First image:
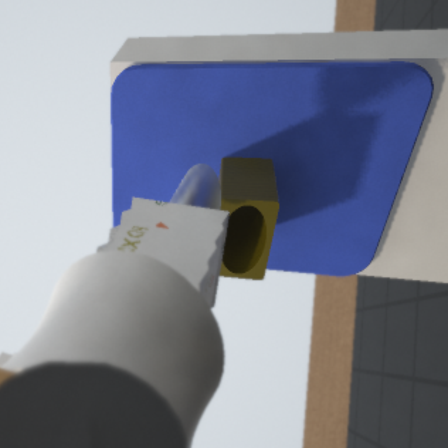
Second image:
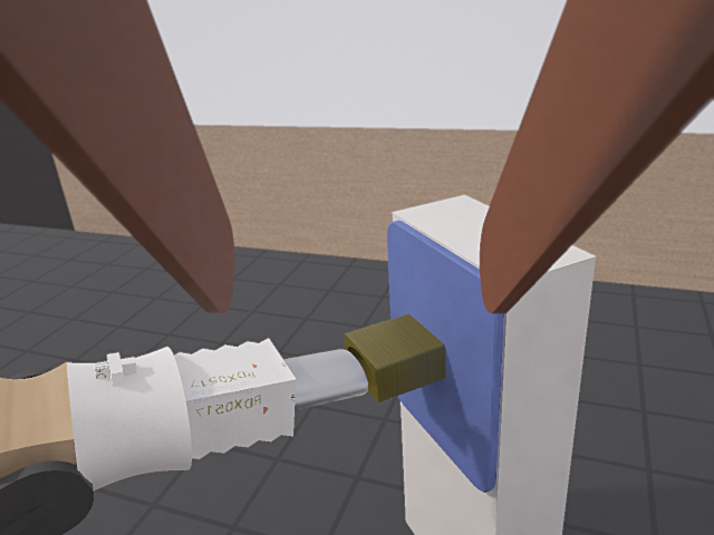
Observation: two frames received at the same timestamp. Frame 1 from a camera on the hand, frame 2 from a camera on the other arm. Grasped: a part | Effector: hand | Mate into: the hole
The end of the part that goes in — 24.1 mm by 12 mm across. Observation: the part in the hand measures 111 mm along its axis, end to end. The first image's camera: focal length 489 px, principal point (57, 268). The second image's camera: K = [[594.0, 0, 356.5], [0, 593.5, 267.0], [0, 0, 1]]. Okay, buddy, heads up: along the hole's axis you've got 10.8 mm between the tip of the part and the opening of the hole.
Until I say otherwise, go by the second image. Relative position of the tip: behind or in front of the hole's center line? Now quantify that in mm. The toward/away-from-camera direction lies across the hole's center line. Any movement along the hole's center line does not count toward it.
23 mm in front
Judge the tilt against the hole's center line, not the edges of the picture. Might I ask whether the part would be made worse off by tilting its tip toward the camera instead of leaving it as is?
No
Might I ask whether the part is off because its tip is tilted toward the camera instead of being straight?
No
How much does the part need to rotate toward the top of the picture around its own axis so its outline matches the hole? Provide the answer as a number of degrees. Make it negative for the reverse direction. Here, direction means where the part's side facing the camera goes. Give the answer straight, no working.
1
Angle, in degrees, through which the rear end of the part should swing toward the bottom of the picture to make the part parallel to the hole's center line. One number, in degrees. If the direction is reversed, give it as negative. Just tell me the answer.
7
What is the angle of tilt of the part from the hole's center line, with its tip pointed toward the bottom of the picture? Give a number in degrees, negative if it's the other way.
7
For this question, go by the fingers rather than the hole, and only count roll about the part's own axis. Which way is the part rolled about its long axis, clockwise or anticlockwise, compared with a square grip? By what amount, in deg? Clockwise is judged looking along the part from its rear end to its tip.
3° anticlockwise
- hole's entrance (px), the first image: (242, 241)
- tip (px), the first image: (199, 202)
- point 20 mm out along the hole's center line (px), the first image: (243, 280)
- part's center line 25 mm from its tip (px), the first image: (177, 248)
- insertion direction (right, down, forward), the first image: [0.28, -0.58, 0.76]
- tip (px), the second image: (353, 370)
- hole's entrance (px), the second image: (360, 367)
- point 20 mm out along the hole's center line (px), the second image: (313, 383)
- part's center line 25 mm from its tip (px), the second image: (286, 384)
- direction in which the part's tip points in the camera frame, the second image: [0.89, -0.10, 0.44]
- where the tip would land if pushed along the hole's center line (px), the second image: (380, 361)
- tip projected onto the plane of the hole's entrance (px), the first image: (201, 184)
